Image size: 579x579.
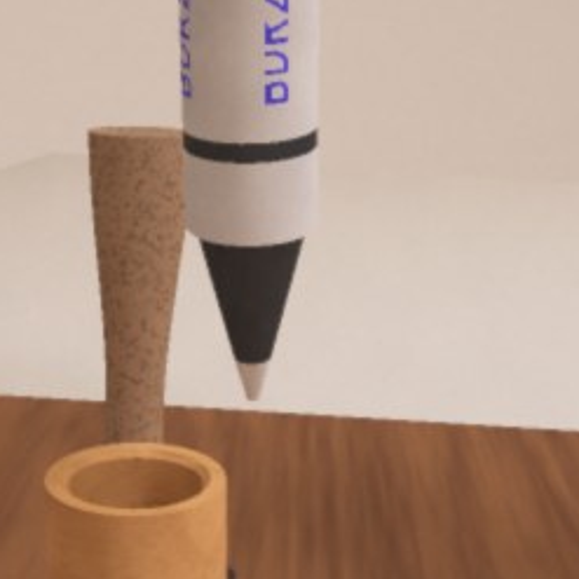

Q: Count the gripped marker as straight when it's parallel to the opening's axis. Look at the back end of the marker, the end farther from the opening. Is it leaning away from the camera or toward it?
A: Toward it
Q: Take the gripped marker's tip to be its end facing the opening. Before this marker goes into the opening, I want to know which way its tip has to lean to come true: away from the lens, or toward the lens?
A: Toward the lens
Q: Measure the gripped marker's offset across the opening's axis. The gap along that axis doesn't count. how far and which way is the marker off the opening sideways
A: 17.7 mm right
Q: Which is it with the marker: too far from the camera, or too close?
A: Too close to the camera, 6.2 mm.
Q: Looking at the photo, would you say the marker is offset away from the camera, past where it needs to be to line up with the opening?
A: No
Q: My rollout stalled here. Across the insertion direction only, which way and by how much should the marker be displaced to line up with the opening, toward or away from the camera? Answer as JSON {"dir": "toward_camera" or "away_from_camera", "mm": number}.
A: {"dir": "away_from_camera", "mm": 6.2}
